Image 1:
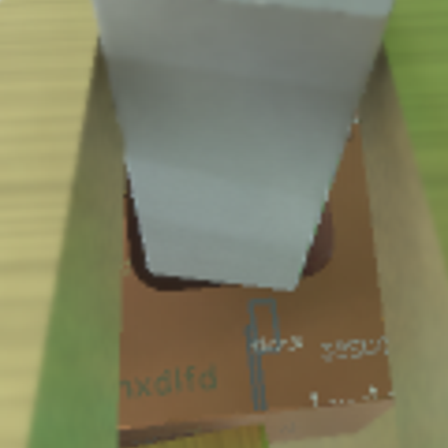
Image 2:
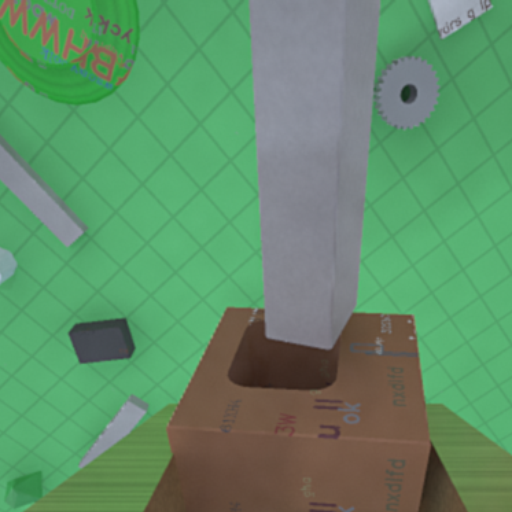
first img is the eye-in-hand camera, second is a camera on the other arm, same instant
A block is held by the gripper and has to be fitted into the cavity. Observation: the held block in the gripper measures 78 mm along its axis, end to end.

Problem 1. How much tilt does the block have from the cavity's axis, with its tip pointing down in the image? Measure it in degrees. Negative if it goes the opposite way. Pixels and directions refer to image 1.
-1

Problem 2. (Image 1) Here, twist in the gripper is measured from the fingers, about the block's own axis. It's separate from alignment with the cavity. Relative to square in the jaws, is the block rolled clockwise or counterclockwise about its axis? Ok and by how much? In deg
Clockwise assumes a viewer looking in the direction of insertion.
clockwise, 9°

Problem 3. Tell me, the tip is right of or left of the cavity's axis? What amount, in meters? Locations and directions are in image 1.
left, 0.0003 m

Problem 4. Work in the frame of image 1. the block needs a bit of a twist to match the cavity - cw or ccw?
ccw

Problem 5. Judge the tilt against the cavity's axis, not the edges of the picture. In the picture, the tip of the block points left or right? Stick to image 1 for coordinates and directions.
right

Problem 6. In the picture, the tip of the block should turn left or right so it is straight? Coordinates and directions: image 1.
left

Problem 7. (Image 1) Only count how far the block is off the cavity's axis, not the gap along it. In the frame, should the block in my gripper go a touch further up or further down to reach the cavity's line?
up
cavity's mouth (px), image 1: (227, 204)
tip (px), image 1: (227, 231)
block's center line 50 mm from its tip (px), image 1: (238, 78)
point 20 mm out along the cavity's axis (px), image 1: (237, 152)
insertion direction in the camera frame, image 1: [-0.04, 0.39, 0.92]
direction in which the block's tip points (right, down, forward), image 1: [-0.01, 0.37, 0.93]
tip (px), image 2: (313, 319)
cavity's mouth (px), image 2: (287, 351)
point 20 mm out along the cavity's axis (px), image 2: (283, 229)
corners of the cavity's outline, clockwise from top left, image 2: (249, 318), (342, 322), (335, 392), (222, 385)
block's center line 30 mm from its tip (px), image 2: (317, 95)
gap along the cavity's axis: 0.0065 m
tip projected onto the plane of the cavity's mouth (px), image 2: (313, 355)
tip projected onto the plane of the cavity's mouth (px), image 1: (224, 245)

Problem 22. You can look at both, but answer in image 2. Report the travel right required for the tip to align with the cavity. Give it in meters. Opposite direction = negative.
-0.0042

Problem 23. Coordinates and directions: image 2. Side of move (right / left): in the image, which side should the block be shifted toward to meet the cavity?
Left
